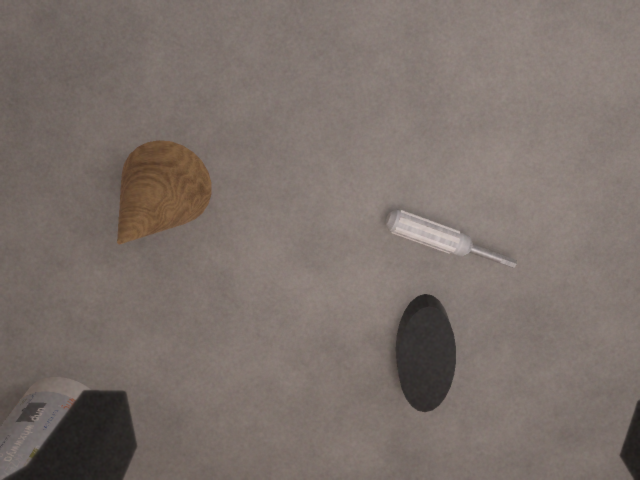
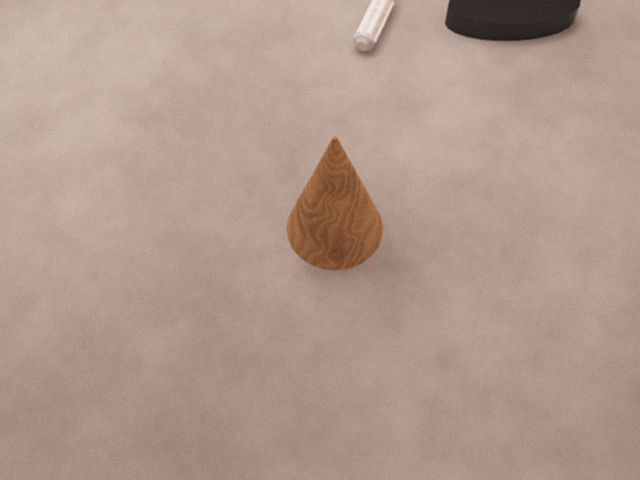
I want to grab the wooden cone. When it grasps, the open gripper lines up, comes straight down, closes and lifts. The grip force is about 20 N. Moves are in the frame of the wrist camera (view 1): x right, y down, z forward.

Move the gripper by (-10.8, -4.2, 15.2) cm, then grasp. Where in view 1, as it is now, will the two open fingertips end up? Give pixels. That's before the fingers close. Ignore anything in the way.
(21, 233) and (232, 235)

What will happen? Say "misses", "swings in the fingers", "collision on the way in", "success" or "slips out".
success
